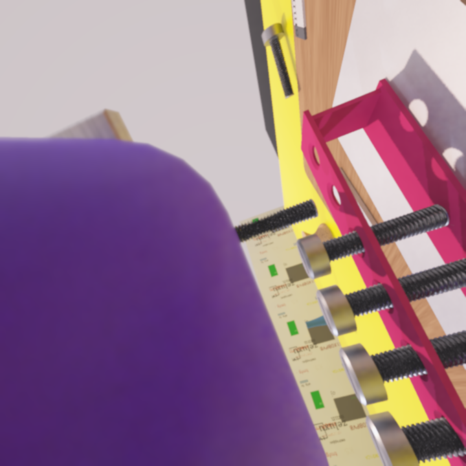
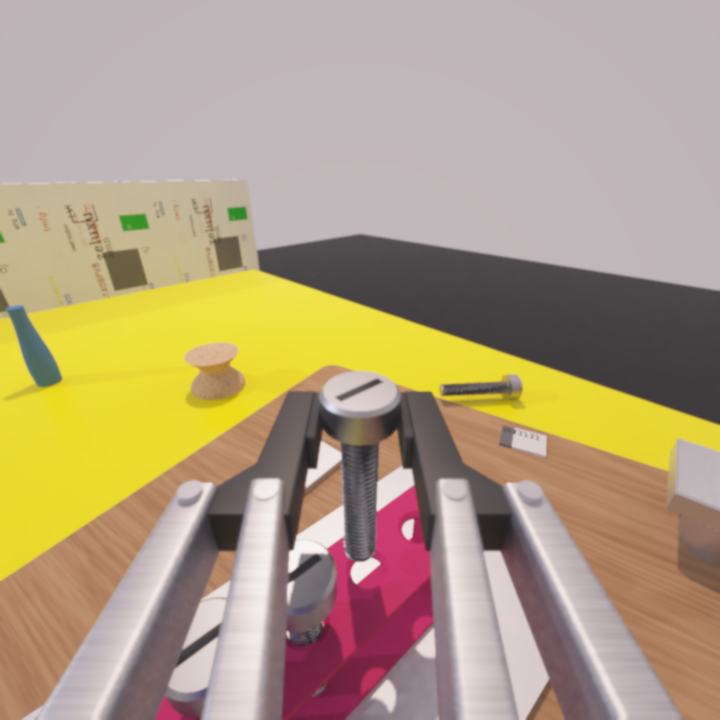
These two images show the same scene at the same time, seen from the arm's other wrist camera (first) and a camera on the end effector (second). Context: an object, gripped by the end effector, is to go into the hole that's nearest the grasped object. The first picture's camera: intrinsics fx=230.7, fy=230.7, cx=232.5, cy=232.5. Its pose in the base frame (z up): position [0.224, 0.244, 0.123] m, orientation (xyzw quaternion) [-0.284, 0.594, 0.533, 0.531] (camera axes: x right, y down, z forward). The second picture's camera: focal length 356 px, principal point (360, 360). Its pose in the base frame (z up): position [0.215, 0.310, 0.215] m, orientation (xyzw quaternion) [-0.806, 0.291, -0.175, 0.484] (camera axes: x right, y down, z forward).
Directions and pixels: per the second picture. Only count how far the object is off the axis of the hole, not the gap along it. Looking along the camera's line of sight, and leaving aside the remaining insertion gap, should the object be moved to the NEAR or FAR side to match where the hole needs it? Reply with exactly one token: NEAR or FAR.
NEAR
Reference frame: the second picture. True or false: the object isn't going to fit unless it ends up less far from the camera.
True
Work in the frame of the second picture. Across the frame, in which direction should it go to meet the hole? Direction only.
right
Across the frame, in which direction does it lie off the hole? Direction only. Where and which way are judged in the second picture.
left
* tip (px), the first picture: (314, 207)
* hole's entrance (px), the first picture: (333, 196)
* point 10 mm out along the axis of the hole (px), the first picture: (315, 202)
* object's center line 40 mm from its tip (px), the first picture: (248, 230)
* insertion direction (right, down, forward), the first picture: [0.93, -0.33, -0.13]
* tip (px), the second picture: (359, 548)
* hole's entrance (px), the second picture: (367, 569)
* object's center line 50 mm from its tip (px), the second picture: (359, 443)
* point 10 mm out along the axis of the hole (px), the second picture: (368, 552)
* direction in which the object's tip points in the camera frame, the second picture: [0.00, 0.88, 0.47]
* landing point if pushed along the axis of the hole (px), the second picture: (359, 566)
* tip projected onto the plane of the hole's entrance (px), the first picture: (333, 201)
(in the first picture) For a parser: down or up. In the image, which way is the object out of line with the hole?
down
